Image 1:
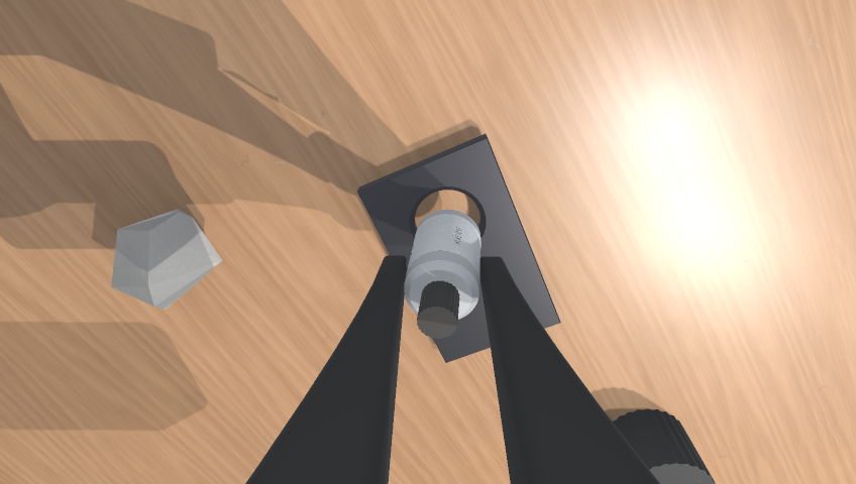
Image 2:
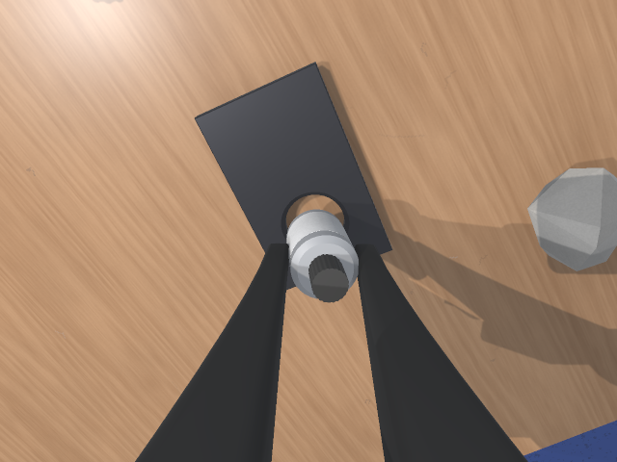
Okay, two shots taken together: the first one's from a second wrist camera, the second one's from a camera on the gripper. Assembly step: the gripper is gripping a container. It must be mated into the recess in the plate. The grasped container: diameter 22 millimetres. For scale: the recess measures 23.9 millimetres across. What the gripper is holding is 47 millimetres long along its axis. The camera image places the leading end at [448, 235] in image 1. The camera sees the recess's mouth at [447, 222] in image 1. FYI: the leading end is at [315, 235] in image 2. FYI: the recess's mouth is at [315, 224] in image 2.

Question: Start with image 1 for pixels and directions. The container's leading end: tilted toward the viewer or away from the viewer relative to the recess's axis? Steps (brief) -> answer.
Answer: If it were straight, the container would be seen about 24° from end-on
It's seen about 30° from end-on
Its rear end leans 30 - 24 = 6° away from the viewer, so its leading end points toward the viewer
Answer: Toward

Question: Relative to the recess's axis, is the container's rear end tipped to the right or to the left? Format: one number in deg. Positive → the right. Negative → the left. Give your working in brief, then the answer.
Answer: Leading end at [448, 235]
30 mm back along its center line: [441, 286]
If it were straight, that would be at [451, 276]
The difference has a component of 9.9 px to the left
At about 3.42 px/mm, that's 9.9 / 3.42 = 2.9 mm
Its rear end leans asin(2.9 / 30) = 6° that way, so its leading end points to the right
Answer: -6
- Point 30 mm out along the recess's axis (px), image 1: [450, 259]
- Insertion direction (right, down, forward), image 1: [0.01, -0.41, 0.91]
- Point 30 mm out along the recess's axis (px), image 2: [315, 258]
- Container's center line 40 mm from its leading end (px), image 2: [327, 276]
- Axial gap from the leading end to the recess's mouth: 11.2 mm
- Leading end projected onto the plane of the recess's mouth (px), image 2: [315, 224]
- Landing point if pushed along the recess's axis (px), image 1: [447, 222]
